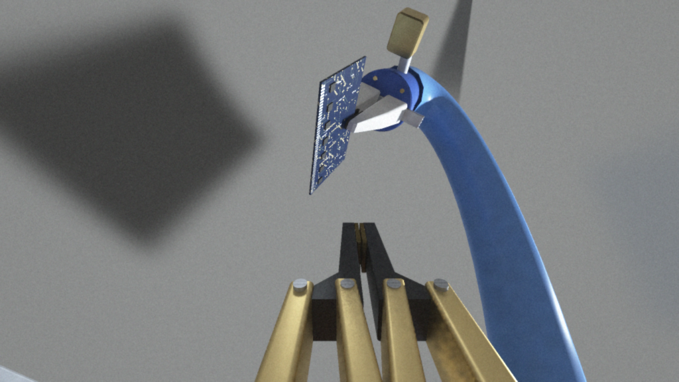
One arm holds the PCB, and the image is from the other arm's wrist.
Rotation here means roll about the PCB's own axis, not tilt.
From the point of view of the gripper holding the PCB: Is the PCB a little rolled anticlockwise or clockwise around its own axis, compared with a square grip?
clockwise
